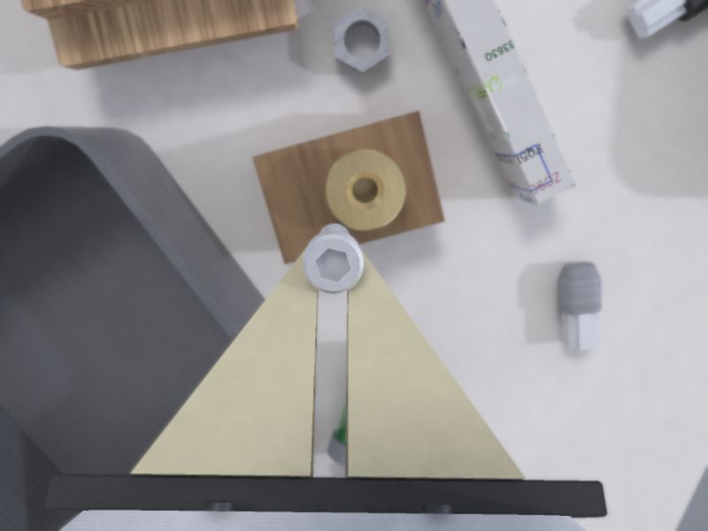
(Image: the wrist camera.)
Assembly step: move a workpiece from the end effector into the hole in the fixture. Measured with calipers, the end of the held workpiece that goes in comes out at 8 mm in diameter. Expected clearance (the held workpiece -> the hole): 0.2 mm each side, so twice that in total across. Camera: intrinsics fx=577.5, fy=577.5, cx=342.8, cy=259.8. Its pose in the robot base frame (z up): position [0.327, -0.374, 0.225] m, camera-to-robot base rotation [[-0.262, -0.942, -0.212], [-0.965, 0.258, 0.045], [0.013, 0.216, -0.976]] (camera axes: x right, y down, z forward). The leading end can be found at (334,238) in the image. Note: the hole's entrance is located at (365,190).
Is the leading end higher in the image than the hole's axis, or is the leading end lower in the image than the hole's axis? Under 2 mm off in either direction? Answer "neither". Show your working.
Leading end at (334,238), hole at (365,190)
Gap along the axis ≈ 44.9 mm
Pushed straight in, it lands at (334,213)
Its miss has a component of 23.1 px down in the image
Scale that way ≈ 3.07 px/mm
Offset = 23.1 / 3.07 = 7.5 mm
=> Lower

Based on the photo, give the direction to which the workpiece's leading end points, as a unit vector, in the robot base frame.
[0.00, -0.01, -1.00]

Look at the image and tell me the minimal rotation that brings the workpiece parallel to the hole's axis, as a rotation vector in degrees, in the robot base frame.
[0, 0, 0]

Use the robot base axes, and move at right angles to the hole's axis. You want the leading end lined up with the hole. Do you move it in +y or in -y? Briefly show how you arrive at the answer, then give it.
Move right ≈ 10.0 mm, along [-0.26, -0.97, 0.00]
Move down in the image ≈ -7.5 mm, along [-0.97, 0.26, 0.00]
y: 10.0 × -0.97 + -7.5 × 0.26 = -11.6 mm
=> -y

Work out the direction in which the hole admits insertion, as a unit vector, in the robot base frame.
[0.00, 0.00, -1.00]

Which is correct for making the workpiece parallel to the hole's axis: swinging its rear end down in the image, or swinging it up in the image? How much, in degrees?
0 degrees

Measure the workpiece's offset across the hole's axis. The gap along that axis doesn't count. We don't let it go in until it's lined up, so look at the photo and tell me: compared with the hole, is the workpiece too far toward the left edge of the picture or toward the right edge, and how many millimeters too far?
Toward the left edge, 10.0 mm

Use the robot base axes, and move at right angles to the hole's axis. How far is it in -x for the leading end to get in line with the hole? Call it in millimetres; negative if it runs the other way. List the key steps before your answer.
Move right ≈ 10.0 mm, along [-0.26, -0.97, 0.00]
Move down in the image ≈ -7.5 mm, along [-0.97, 0.26, 0.00]
x: 10.0 × -0.26 + -7.5 × -0.97 = 4.7 mm
=> -4.7
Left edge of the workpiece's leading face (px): (319,238)
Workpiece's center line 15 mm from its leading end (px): (333,250)
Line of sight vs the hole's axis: 6 degrees
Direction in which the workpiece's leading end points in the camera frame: [-0.01, -0.22, 0.98]
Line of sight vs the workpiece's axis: 10 degrees
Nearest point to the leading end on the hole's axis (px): (374,208)
